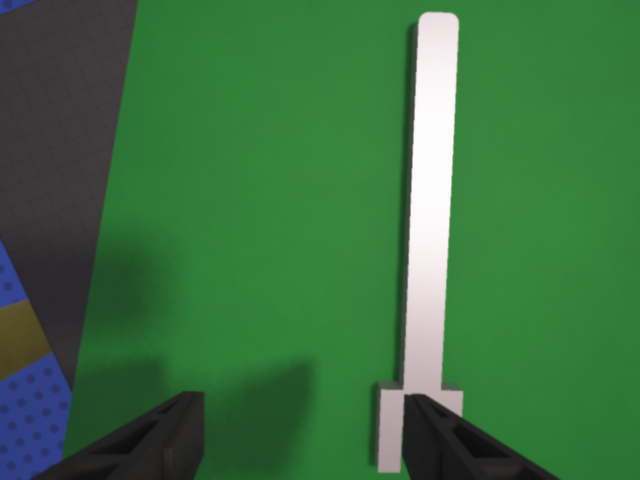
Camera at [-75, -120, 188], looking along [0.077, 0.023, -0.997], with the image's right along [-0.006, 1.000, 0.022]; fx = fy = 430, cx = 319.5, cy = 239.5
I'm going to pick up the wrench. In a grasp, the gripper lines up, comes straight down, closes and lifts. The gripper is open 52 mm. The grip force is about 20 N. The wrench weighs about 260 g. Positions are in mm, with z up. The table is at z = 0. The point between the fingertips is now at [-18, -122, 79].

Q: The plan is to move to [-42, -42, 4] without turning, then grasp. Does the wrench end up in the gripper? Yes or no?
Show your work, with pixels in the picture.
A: Open fingertips: [431, 283] and [549, 285]
Their height above the table: 4 mm
Way in: a finger hits the wrench at [434, 265].
Answer: No

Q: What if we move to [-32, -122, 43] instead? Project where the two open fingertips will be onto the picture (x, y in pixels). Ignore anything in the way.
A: [229, 332] and [381, 334]

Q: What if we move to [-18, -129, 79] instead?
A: [175, 422] and [373, 424]

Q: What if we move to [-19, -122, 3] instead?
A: [247, 334] and [365, 336]

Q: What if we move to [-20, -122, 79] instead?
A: [204, 415] and [402, 417]

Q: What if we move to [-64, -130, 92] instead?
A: [150, 254] and [382, 259]

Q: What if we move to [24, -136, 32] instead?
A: [197, 468] and [335, 469]
